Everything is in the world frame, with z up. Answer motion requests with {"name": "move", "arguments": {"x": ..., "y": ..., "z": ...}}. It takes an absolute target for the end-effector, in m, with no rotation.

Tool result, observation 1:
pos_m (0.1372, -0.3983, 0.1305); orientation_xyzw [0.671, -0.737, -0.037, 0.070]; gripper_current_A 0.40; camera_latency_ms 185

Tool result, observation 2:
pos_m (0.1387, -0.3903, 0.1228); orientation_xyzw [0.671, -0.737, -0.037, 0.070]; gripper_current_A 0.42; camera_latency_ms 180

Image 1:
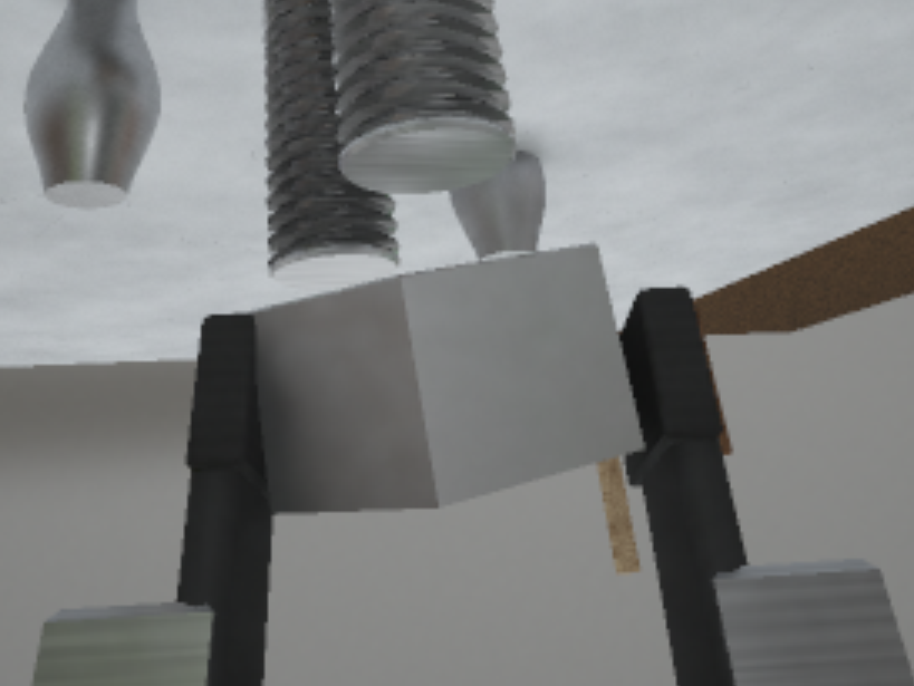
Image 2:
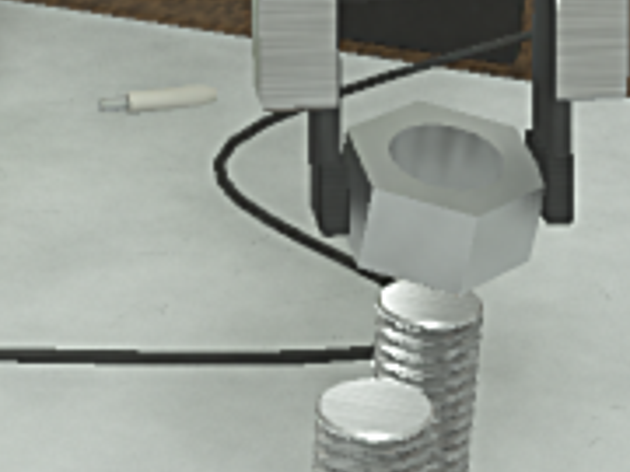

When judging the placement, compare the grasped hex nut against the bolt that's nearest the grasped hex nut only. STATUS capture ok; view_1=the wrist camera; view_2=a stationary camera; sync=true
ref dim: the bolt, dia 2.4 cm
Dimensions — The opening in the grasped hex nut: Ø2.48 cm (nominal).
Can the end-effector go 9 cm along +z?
{"name": "move", "arguments": {"x": 0.1387, "y": -0.3903, "z": 0.2128}}
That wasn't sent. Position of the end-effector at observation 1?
(0.1372, -0.3983, 0.1305)
